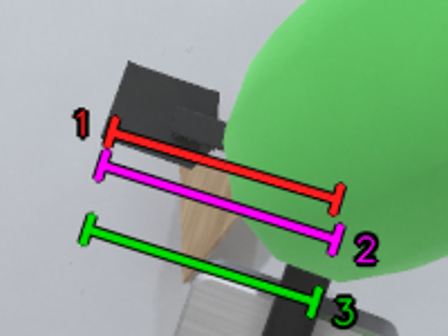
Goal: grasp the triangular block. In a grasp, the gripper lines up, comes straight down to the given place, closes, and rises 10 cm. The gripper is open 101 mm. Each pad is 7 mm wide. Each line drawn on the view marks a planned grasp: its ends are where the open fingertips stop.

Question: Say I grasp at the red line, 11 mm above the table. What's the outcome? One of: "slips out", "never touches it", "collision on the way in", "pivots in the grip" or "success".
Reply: success
